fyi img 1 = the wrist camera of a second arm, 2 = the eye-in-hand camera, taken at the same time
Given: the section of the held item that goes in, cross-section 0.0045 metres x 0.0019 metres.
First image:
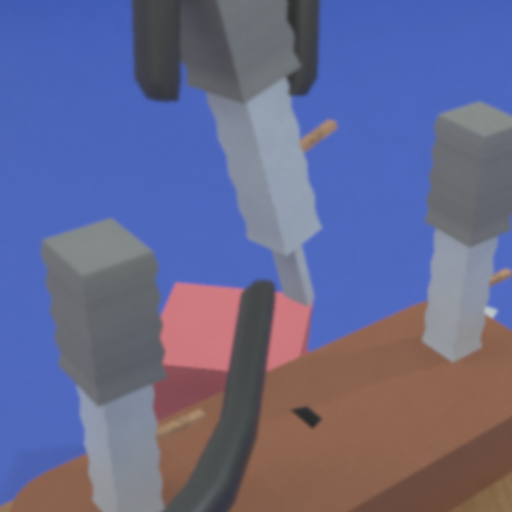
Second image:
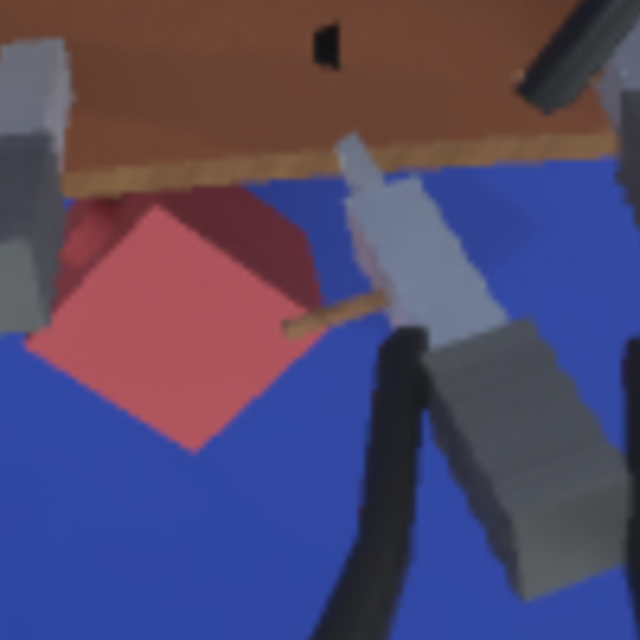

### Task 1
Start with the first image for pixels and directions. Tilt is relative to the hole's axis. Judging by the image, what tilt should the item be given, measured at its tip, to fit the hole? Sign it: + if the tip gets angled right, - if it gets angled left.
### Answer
-12°

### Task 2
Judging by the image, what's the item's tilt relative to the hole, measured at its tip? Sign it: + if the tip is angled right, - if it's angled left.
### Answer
12°

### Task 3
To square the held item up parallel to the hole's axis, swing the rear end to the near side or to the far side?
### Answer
far side

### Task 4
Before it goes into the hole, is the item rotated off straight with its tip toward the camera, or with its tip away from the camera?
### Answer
It's rotated with its tip away from the camera.

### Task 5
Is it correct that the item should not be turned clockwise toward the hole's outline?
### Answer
No

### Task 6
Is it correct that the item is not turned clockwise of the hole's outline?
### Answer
Yes

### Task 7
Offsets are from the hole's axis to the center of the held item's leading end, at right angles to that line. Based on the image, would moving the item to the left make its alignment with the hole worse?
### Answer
Yes

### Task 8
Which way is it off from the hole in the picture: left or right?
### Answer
Left

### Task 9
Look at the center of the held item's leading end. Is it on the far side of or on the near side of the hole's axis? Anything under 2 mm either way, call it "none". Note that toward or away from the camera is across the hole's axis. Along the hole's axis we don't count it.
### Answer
none
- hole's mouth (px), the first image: (308, 415)
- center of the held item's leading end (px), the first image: (301, 298)
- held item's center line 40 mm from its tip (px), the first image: (225, 6)
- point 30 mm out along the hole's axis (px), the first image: (313, 232)
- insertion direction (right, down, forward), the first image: [-0.05, 0.80, 0.59]
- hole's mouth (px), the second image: (326, 47)
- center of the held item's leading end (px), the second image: (348, 154)
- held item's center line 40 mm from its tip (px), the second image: (524, 453)
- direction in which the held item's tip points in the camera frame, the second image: [-0.35, -0.64, 0.68]
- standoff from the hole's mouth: 19.8 mm
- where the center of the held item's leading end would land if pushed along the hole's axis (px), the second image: (334, 57)
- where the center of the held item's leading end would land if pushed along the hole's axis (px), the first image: (298, 413)
